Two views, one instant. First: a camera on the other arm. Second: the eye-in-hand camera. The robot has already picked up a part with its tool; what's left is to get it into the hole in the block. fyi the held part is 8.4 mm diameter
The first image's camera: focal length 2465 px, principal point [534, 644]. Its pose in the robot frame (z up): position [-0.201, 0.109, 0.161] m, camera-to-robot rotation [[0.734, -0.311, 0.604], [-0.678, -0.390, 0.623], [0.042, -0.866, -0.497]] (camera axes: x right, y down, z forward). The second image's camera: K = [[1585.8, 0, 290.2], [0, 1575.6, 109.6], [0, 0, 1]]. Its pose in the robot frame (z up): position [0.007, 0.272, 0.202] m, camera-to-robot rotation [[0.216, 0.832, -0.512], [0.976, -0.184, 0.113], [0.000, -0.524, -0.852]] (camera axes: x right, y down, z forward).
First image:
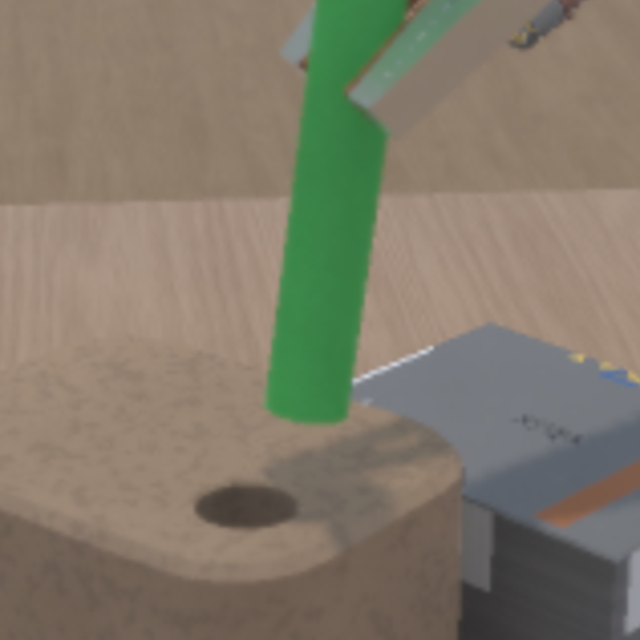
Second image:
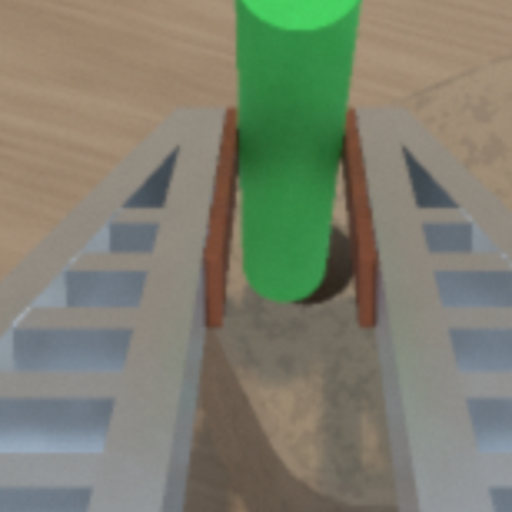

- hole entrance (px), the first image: [247, 503]
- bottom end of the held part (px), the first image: [306, 409]
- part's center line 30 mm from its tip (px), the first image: [346, 114]
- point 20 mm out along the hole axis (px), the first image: [243, 321]
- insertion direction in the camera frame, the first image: [-0.04, 0.87, 0.50]
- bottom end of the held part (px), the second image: [284, 261]
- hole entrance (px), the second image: [307, 258]
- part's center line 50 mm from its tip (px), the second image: [295, 56]
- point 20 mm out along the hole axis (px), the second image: [309, 168]
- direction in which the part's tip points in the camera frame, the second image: [-0.02, 0.39, 0.92]
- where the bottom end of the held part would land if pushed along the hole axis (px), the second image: [284, 305]
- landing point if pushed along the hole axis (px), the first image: [306, 503]

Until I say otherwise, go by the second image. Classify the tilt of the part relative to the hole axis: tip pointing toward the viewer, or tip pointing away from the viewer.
away

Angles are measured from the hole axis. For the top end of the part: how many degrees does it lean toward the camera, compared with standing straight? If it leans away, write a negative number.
+9°

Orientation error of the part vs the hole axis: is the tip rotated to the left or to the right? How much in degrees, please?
left, 1°

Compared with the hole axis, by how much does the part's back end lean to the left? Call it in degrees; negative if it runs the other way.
-1

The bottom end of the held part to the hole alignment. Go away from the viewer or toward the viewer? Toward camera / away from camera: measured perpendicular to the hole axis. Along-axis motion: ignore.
away

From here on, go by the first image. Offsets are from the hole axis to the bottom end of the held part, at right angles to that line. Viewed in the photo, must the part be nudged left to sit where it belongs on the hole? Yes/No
Yes

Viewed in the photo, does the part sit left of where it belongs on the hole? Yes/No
No
